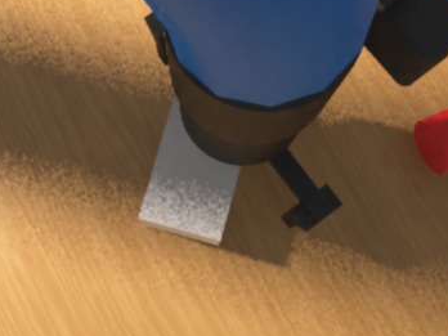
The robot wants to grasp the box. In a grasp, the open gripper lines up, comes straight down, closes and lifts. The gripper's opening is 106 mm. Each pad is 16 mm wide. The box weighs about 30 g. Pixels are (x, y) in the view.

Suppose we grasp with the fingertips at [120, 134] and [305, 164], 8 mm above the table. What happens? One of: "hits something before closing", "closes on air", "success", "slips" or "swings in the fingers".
success
